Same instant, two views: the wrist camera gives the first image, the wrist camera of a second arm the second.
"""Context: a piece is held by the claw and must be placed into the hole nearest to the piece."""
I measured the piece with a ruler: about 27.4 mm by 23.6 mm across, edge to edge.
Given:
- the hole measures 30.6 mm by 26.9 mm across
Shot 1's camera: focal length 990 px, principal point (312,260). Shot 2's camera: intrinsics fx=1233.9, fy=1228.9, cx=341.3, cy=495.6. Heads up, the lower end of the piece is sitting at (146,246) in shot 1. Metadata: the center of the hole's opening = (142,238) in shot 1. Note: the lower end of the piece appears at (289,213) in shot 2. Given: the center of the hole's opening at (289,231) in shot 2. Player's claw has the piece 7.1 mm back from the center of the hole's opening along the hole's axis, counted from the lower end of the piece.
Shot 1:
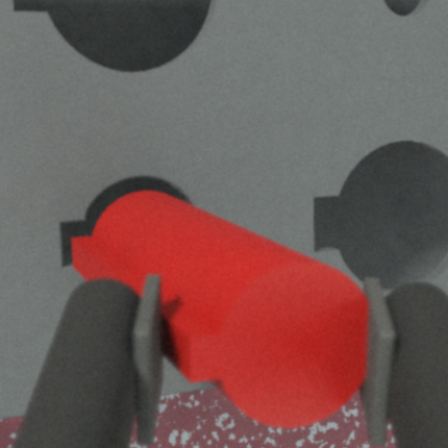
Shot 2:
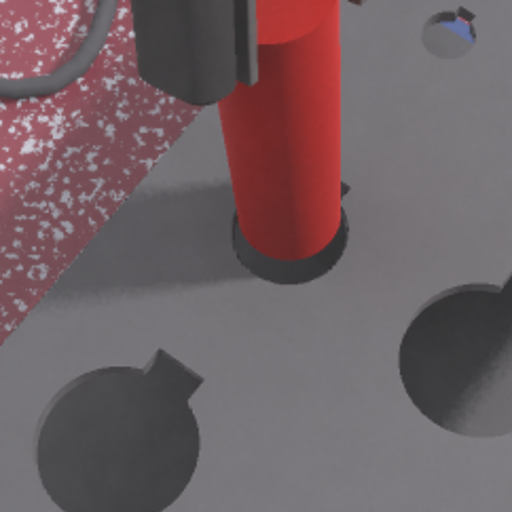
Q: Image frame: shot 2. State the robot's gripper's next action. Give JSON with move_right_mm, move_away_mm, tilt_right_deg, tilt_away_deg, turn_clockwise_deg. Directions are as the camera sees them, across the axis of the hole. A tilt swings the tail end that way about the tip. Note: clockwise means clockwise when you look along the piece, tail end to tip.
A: {"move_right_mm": -0.4, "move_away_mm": -0.9, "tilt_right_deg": 0, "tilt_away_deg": 0, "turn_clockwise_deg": 0}
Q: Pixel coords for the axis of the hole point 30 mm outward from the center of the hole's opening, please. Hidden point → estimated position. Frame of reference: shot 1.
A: (182,264)
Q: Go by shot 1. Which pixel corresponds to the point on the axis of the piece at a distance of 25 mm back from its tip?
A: (180,268)
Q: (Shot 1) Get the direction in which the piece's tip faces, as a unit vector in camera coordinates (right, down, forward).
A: [-0.41, -0.18, 0.90]
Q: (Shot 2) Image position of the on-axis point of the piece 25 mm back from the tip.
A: (284,157)
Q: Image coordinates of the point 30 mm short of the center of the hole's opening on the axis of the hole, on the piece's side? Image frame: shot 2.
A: (283,166)
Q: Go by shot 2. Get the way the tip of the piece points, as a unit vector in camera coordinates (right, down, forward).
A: [0.00, 0.25, 0.97]
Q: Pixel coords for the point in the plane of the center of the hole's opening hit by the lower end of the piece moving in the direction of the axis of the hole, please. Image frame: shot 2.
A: (290,227)
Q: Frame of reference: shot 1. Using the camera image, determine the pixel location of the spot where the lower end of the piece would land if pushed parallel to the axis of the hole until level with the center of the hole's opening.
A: (138,240)
